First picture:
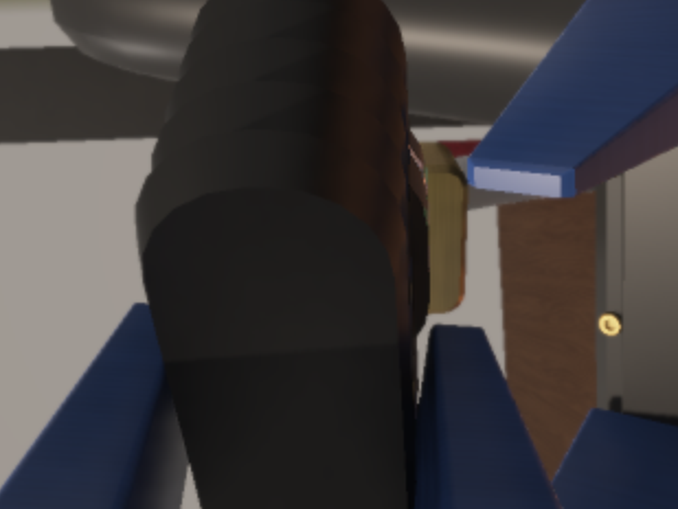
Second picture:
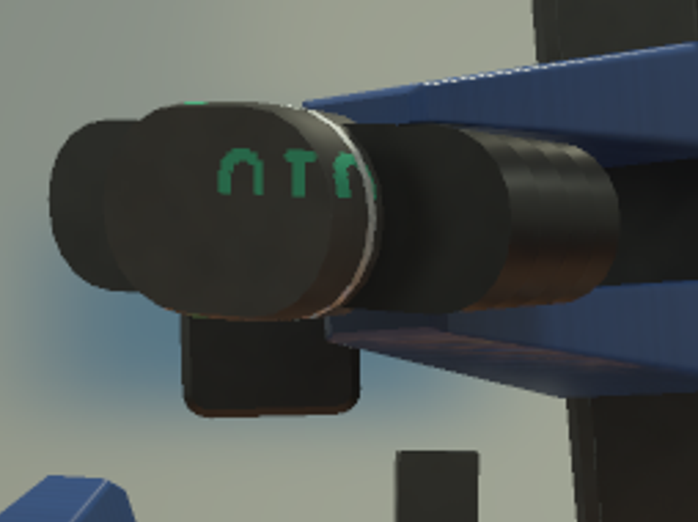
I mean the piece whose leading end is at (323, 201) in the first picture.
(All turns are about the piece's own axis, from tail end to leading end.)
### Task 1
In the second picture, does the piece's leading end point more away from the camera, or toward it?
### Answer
Toward

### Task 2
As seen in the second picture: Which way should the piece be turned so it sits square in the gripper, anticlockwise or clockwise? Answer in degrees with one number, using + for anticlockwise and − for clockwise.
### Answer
7

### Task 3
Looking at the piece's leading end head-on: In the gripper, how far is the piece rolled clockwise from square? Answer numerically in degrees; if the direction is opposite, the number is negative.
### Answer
7

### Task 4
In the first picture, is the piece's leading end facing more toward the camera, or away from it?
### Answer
Away

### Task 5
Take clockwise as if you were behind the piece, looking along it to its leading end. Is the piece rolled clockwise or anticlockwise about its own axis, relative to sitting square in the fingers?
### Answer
Anticlockwise
